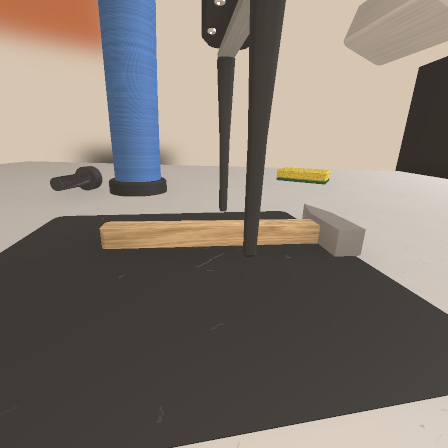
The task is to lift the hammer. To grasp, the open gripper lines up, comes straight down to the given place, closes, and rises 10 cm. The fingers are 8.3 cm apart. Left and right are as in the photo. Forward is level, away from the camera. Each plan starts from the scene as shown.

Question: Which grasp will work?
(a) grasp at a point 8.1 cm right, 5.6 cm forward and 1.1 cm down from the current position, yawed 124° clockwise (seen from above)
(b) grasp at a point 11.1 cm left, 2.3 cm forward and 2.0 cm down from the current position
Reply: (a)

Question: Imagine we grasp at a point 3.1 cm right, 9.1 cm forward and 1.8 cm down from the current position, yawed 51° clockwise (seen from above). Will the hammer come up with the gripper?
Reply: No

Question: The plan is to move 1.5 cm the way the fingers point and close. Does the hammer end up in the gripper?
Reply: No.

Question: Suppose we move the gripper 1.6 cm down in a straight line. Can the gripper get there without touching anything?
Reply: No

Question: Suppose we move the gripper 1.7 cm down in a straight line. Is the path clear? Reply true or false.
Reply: false

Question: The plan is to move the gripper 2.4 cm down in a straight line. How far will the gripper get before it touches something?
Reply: About 1.0 cm
